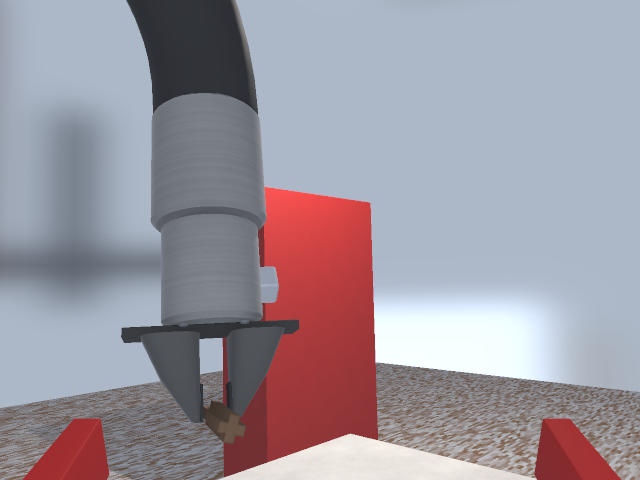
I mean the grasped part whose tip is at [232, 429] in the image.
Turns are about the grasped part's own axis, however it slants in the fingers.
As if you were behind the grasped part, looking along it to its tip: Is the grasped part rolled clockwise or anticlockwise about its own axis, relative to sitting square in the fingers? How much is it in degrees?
16 degrees anticlockwise
